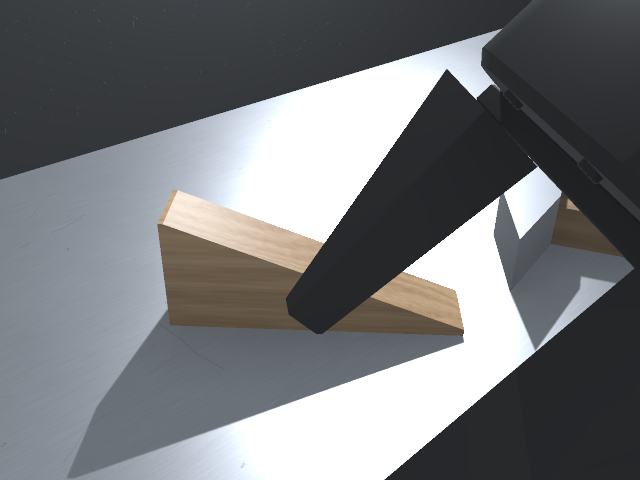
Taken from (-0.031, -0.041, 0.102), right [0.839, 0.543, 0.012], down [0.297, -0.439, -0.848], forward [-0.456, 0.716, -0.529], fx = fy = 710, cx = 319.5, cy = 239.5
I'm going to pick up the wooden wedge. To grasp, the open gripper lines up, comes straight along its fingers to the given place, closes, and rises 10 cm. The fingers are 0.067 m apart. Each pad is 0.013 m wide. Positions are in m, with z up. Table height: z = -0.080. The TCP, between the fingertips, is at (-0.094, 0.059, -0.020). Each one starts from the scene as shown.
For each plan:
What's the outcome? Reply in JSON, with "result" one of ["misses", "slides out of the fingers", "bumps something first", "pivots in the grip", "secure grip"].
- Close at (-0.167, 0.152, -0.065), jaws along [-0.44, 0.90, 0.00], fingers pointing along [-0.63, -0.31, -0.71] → {"result": "secure grip"}
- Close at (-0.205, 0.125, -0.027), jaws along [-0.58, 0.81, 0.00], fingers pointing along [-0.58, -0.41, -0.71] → {"result": "misses"}
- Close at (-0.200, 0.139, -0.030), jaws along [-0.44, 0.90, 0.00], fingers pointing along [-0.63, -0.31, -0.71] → {"result": "misses"}
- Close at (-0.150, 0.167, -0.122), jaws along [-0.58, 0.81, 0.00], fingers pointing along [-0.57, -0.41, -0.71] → {"result": "bumps something first"}
